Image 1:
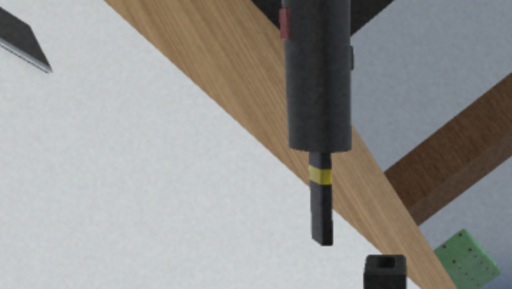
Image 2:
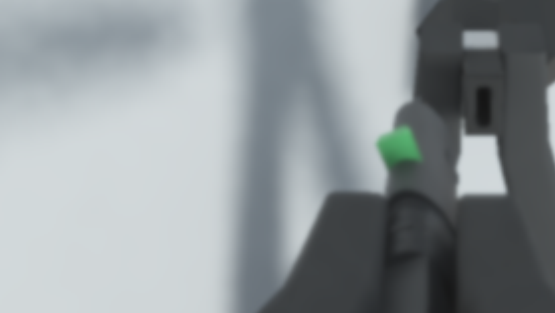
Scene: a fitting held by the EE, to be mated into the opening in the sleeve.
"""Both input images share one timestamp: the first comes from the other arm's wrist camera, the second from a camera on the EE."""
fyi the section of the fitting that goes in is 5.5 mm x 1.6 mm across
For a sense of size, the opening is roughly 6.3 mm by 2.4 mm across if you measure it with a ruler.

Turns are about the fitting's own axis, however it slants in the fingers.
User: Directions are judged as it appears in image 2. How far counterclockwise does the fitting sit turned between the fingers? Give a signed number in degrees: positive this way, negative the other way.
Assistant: 21
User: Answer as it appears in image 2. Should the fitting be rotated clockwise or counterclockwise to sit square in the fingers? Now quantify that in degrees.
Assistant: 21 degrees clockwise
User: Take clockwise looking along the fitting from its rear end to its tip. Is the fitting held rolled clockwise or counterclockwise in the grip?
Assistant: counterclockwise
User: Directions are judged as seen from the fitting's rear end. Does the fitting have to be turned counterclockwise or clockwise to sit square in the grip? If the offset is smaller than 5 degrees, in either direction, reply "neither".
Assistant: clockwise
